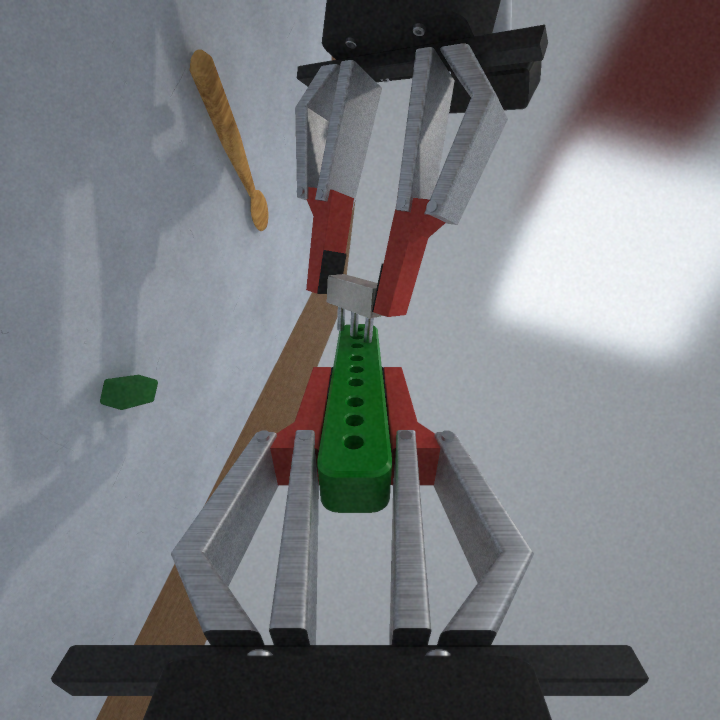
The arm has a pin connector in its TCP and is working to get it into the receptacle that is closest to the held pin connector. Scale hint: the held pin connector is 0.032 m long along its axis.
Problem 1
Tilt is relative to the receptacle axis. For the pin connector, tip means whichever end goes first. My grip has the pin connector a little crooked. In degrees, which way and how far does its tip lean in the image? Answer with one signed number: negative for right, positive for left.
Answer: 4.2°

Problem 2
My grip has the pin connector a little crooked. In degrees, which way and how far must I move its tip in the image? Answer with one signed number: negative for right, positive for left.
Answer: -4.2°

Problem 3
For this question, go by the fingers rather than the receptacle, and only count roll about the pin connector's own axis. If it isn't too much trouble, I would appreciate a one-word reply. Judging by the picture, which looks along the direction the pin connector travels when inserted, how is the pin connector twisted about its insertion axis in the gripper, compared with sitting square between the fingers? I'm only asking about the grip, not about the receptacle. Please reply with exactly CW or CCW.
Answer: CW

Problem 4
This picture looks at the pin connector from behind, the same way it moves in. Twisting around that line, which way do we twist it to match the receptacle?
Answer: Clockwise.

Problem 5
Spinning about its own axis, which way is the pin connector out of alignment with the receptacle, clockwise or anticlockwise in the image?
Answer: It's out anticlockwise.

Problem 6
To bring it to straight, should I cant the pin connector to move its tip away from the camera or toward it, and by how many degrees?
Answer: Tip away from the camera, 2.9°

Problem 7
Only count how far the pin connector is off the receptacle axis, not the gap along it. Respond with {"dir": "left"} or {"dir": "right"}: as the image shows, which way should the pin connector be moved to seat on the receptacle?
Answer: {"dir": "right"}
